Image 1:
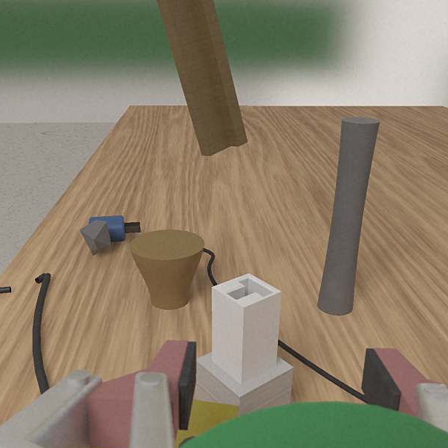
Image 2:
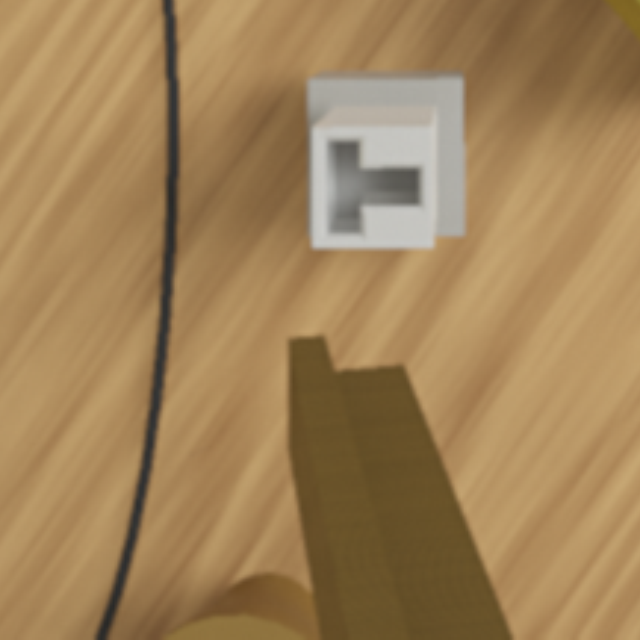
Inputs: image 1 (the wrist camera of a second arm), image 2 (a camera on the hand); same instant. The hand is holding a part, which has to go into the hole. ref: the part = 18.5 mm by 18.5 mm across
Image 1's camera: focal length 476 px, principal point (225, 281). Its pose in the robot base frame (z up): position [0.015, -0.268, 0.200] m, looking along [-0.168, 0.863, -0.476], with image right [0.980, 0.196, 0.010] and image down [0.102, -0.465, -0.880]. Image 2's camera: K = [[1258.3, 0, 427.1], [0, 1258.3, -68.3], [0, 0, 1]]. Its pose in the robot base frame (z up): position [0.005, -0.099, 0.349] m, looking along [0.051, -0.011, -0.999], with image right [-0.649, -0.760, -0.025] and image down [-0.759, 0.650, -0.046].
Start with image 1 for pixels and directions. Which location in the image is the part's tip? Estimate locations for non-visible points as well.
(221, 148)
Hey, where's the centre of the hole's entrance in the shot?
(246, 289)
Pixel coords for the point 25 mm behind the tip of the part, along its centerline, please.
(206, 94)
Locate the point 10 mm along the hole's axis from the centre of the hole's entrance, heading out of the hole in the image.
(247, 271)
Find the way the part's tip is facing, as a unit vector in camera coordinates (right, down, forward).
[0.26, 0.84, 0.47]
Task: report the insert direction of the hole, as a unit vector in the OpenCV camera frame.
[-0.01, 0.88, 0.48]
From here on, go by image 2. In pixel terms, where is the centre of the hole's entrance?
(372, 187)
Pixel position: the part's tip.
(346, 389)
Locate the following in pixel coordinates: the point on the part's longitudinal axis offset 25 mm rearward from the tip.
(370, 473)
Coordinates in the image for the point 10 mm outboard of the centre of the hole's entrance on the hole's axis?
(369, 195)
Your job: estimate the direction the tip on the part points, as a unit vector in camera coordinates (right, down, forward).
[-0.20, -0.11, 0.97]
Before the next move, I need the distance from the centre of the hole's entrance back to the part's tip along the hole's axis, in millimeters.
67.1
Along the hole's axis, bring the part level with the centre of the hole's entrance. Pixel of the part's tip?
(374, 288)
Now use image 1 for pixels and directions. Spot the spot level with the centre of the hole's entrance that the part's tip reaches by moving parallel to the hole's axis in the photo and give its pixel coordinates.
(220, 274)
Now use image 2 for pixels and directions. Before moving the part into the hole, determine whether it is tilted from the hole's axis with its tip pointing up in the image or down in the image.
Up
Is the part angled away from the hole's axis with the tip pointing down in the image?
No
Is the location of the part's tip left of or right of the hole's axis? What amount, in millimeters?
0.5 mm right
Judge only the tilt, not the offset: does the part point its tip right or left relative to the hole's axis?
Left
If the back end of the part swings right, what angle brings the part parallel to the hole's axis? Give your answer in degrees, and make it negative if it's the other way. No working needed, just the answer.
-13
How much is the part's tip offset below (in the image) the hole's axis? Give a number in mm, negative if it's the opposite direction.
21.1
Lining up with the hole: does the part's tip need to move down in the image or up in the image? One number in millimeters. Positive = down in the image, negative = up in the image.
-21.1
